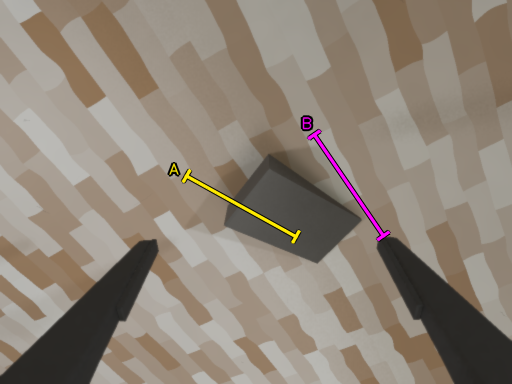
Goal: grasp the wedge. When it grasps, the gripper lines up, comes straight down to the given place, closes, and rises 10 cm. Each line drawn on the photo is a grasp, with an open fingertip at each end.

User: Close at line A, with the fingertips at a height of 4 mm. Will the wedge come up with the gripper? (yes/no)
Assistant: no
